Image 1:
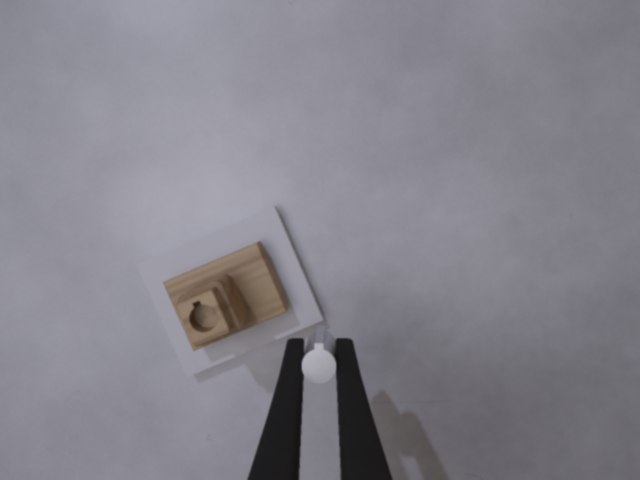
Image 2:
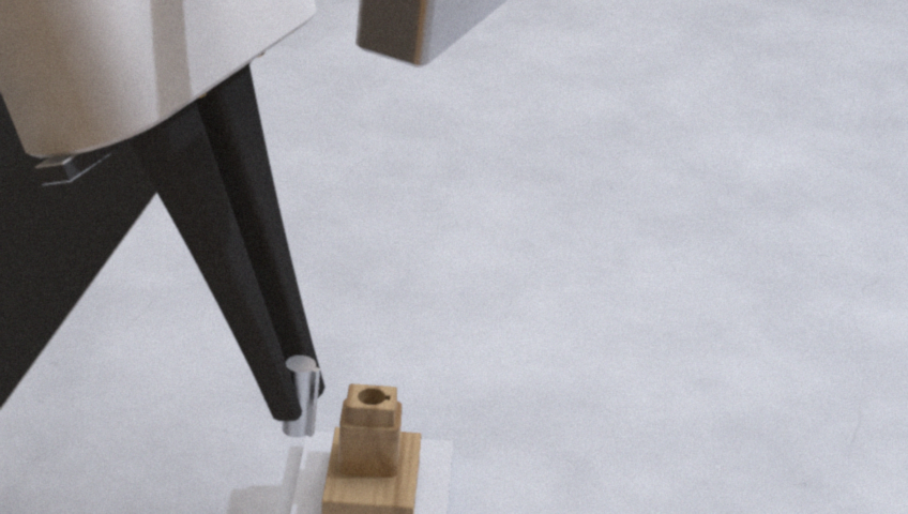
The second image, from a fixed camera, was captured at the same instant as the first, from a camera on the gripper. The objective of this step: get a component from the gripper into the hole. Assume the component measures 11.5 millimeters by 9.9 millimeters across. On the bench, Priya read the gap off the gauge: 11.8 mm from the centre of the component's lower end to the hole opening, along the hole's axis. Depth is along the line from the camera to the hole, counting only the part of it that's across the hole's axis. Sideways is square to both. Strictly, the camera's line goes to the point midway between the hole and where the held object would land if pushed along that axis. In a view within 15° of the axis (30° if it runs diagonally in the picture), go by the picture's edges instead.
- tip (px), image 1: (321, 344)
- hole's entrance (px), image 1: (203, 318)
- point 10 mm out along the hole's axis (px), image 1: (196, 325)
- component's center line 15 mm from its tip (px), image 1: (320, 355)
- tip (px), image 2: (296, 428)
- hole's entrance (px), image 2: (371, 396)
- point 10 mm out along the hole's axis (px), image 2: (372, 373)
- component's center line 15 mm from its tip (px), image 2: (298, 393)
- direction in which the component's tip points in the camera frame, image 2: [-0.11, 0.85, 0.51]
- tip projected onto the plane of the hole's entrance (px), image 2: (295, 456)
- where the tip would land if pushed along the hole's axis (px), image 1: (321, 335)
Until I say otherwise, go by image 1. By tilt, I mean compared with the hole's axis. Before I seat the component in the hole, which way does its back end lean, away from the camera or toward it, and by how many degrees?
Toward the camera, by 2 degrees.
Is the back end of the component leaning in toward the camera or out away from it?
toward
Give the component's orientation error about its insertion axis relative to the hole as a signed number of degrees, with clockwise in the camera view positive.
23°
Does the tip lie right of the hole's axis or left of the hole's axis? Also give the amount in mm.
42.0 mm right
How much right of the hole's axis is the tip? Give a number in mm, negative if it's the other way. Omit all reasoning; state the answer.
42.0
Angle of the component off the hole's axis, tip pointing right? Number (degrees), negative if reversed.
3
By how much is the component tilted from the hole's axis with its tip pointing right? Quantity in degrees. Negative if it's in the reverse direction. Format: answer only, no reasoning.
3
